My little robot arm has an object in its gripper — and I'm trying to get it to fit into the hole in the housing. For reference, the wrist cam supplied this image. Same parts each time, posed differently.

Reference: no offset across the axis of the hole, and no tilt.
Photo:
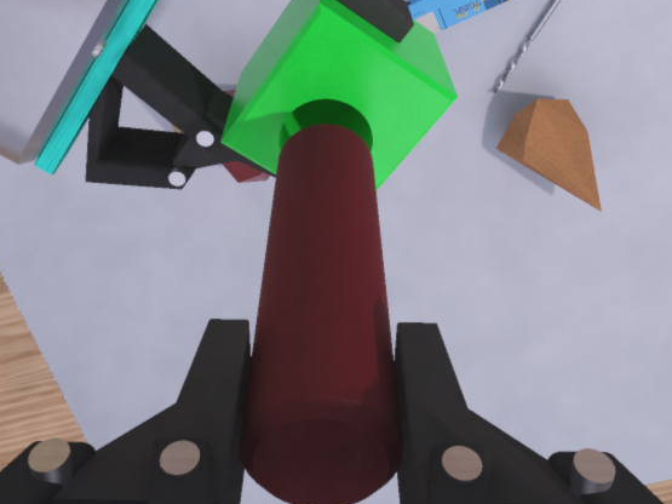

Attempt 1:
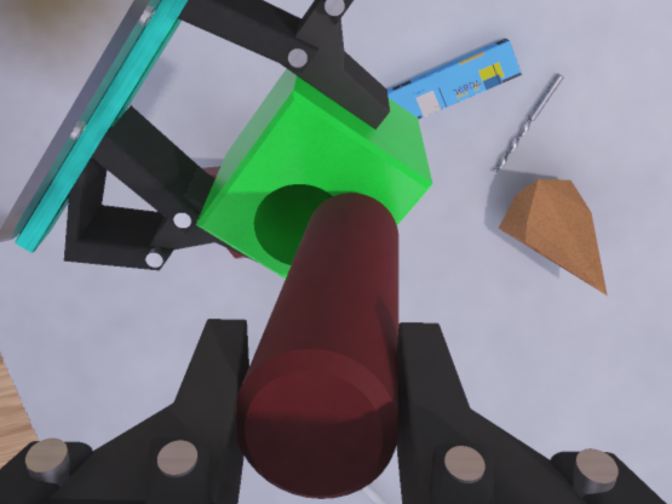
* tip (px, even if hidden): (353, 234)
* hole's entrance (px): (300, 226)
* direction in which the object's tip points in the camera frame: [0.11, -0.20, 0.97]

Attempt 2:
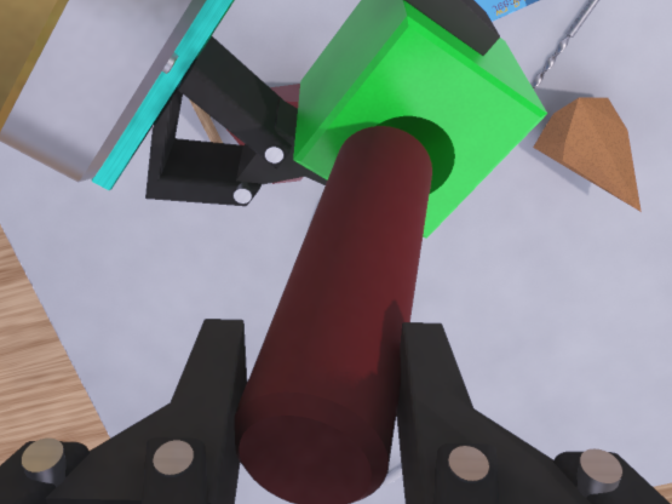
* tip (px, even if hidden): (384, 164)
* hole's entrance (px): (405, 159)
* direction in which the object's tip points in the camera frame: [0.21, -0.47, 0.86]

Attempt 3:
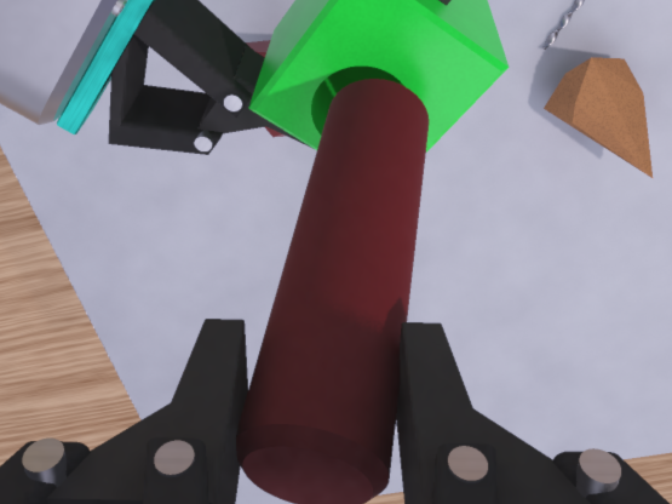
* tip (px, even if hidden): (379, 114)
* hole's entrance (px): (361, 111)
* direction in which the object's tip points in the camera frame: [0.19, -0.65, 0.74]

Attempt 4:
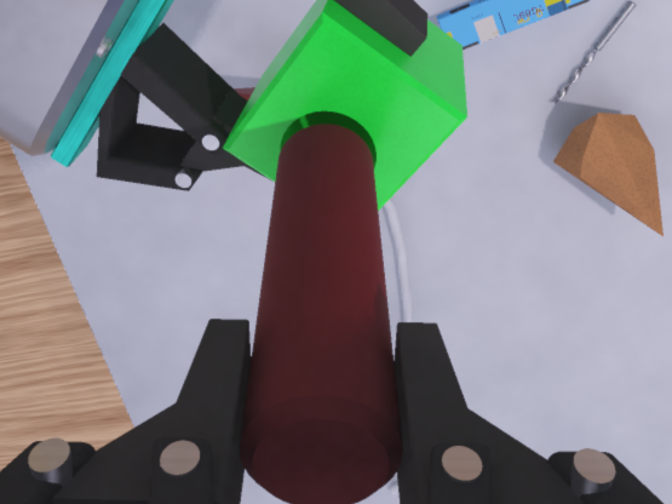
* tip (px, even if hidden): (325, 162)
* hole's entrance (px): (327, 154)
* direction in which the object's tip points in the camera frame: [0.02, -0.48, 0.88]
